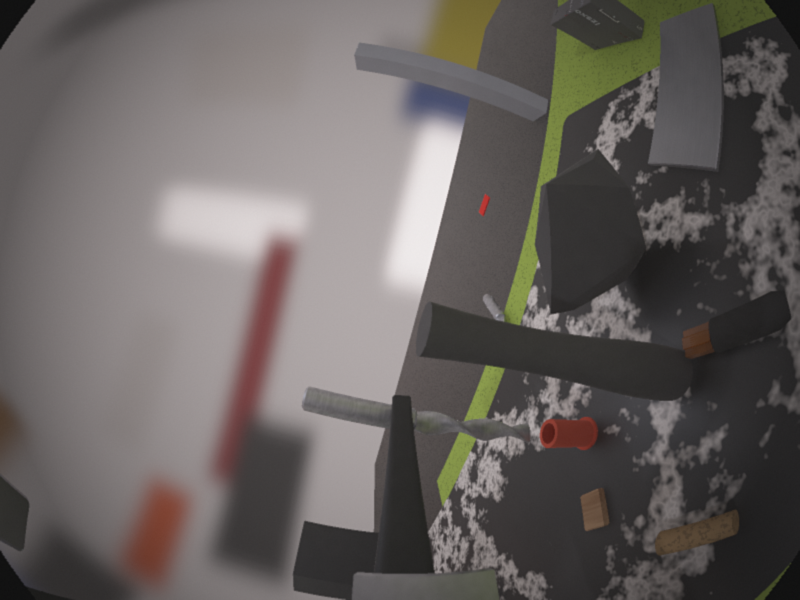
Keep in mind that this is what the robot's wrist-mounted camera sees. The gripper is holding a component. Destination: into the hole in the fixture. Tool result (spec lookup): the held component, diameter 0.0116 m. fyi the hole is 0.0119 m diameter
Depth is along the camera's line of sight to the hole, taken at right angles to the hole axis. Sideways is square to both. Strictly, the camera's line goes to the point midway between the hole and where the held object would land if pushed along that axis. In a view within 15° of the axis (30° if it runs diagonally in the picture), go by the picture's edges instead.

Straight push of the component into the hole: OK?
Yes. It's lined up and straight, so slide it straight in.
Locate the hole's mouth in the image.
(548, 433)
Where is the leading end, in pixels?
(527, 432)
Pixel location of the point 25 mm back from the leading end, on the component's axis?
(487, 429)
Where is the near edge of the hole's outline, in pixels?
(554, 433)
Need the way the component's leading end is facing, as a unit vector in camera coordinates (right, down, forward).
[0.97, 0.23, 0.10]
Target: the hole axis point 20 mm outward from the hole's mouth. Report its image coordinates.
(519, 432)
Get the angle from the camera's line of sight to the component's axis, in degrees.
55.1
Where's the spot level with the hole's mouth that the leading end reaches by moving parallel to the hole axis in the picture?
(548, 433)
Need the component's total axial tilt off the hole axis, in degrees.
0.7
